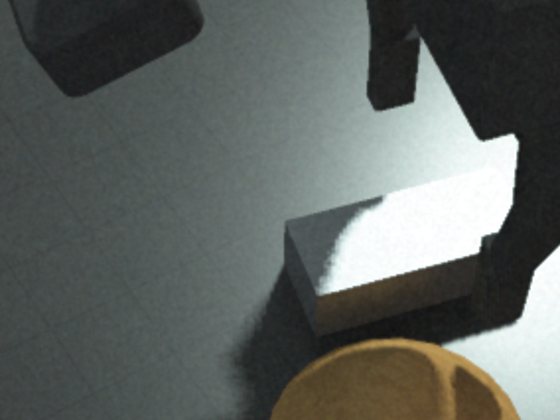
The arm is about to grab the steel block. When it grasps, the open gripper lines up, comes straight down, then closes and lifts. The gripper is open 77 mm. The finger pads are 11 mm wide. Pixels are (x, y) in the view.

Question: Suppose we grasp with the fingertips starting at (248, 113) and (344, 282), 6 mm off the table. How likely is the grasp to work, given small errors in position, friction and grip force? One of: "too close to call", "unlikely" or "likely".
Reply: unlikely
